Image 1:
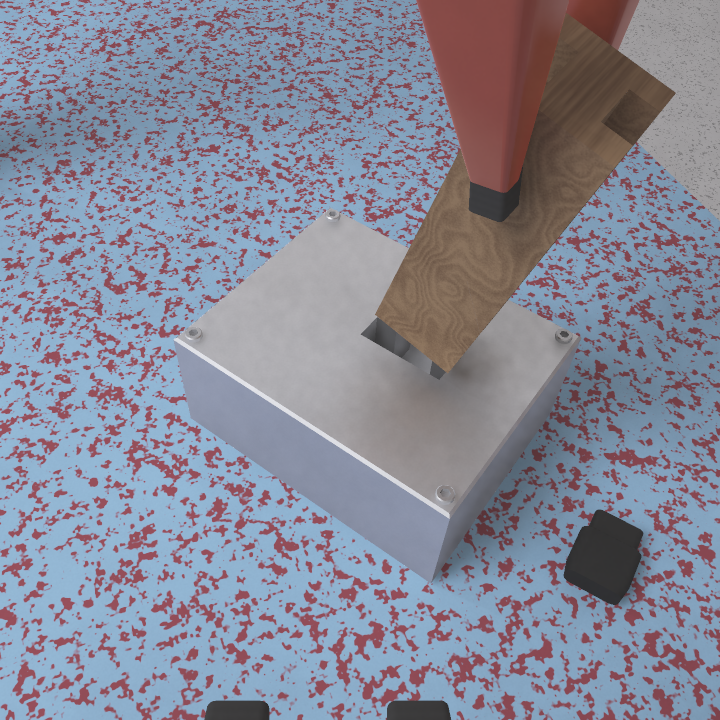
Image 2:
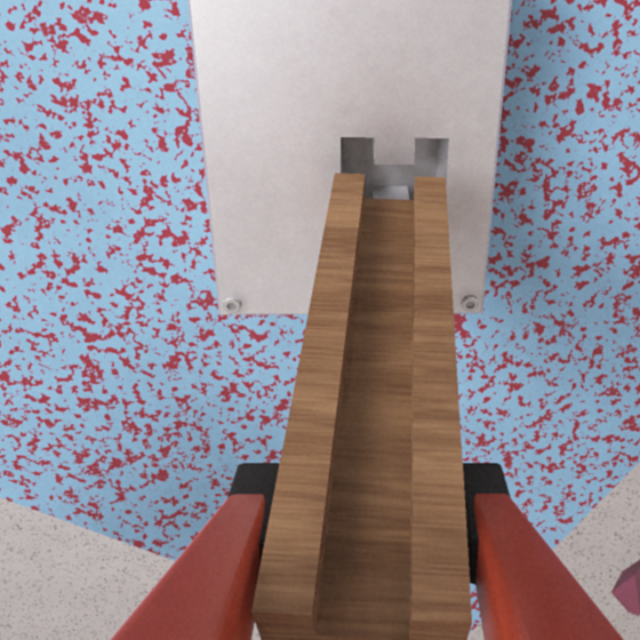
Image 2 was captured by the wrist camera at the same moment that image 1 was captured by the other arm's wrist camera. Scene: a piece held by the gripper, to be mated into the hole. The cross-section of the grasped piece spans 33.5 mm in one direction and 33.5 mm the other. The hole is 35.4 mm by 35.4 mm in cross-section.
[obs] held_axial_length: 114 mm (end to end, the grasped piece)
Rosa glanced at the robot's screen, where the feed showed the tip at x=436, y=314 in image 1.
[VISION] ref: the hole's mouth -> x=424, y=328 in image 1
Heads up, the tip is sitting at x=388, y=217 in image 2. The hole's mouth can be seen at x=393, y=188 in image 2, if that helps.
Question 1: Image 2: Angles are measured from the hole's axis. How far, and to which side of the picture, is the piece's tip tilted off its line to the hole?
6° to the right
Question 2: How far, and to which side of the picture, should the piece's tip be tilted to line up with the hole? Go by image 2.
6° to the left
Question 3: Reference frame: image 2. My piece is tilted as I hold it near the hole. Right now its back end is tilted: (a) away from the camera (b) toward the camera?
a
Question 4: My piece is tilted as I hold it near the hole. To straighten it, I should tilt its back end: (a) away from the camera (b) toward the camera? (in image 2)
b
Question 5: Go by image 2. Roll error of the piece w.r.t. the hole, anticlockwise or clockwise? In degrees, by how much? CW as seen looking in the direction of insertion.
0 degrees
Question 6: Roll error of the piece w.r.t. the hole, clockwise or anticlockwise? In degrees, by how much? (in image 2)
0 degrees
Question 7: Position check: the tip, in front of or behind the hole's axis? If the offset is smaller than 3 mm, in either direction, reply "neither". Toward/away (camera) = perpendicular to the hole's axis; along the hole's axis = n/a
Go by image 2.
behind
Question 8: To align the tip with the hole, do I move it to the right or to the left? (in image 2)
right
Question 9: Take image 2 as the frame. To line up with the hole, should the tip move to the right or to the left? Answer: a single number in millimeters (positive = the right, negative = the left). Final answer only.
2.7
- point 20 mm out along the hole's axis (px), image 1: x=430, y=292
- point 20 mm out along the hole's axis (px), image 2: x=396, y=211
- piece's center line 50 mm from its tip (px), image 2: x=381, y=344
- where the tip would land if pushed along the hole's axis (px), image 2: x=387, y=202
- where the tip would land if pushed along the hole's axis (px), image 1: x=432, y=337
